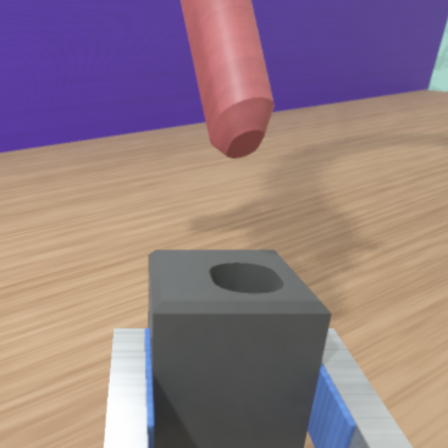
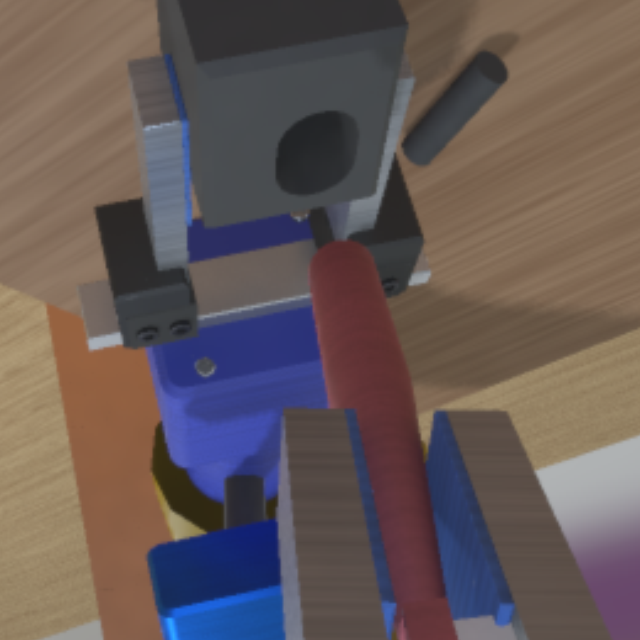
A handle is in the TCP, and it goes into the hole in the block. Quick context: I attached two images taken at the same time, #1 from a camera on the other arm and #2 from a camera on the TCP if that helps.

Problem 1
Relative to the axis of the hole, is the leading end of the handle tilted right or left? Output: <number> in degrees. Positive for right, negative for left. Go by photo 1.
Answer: 17
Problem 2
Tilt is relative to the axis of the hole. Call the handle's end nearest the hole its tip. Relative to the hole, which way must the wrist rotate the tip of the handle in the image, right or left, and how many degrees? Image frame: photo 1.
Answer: Left, 17 degrees
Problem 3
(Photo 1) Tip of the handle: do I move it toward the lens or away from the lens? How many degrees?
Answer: Away from the lens, 30°
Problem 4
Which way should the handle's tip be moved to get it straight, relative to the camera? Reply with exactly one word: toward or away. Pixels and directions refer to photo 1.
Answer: away
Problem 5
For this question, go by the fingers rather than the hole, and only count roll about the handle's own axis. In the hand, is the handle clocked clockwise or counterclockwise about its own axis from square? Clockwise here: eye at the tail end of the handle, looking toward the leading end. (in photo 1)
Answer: Counterclockwise
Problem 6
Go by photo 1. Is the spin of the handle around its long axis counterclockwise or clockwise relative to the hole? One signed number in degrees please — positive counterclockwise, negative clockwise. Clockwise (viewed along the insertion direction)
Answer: 6
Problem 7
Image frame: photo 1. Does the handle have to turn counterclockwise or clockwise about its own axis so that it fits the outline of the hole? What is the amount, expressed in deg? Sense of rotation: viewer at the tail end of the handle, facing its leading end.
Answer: Clockwise, 6°
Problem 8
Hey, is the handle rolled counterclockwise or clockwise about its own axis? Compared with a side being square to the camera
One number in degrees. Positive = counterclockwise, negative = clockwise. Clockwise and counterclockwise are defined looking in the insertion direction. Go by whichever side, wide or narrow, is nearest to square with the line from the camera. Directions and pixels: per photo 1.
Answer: 21
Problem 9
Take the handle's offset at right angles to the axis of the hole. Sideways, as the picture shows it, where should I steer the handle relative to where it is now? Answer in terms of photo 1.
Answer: Further right
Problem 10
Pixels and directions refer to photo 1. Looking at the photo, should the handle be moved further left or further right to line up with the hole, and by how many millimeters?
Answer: Further right, 2.7 mm
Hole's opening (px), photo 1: [245, 276]
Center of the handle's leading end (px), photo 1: [244, 145]
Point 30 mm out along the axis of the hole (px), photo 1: [262, 120]
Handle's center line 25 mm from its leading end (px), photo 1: [218, 22]
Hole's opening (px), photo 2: [316, 155]
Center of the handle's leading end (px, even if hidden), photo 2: [341, 279]
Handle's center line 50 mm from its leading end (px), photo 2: [379, 440]
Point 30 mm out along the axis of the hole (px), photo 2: [364, 296]
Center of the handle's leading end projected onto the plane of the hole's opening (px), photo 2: [301, 158]
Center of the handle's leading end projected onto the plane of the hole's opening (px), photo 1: [232, 276]
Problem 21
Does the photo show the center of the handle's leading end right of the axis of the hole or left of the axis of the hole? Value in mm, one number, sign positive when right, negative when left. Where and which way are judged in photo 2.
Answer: -2.6
